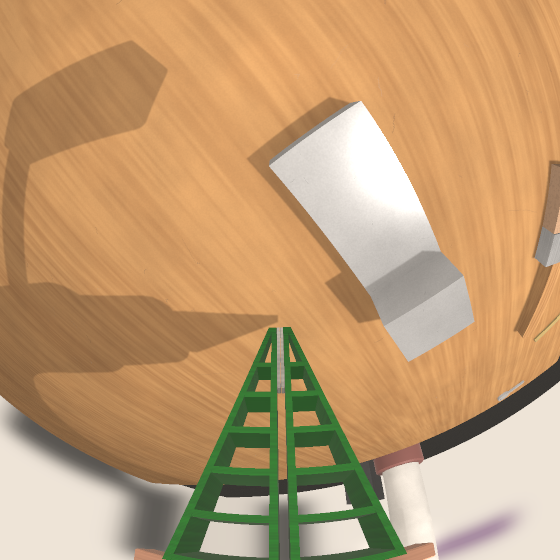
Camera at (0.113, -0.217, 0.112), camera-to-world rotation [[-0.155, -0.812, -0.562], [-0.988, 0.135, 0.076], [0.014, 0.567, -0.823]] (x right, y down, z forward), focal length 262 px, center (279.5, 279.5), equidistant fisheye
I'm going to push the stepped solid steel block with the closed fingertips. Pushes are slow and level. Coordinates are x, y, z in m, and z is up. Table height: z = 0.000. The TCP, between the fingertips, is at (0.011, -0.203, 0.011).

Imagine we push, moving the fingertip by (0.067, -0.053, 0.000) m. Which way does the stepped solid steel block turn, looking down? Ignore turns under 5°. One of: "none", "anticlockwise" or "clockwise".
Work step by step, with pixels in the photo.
The push goes from (279, 330) to (381, 198).
In the photo, it goes mostly up.
The center of mass is at (398, 260).
The push's line passes left of the center of mass.
Pushing up, left of the center of mass, turns it clockwise.
Answer: clockwise
